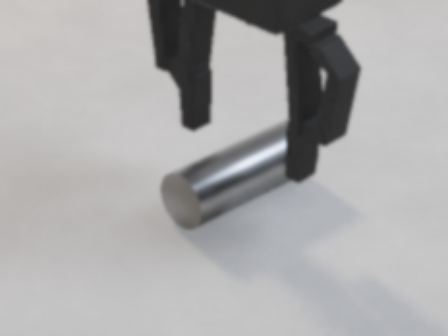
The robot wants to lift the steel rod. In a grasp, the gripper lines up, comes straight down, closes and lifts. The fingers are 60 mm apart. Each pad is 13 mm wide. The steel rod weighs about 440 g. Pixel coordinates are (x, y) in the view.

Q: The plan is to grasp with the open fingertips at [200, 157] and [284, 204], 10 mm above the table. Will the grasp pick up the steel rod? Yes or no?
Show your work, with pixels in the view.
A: Way in: clear.
The fingers overlap it by 19 mm from their tips.
Width at the pads: 29 mm
Once gripped, the pads press on it head-on.
Weight: about 440 g
Center of mass: [241, 172], 0 mm horizontally from the middle of where it's gripped
The pads can hold that.
Answer: Yes
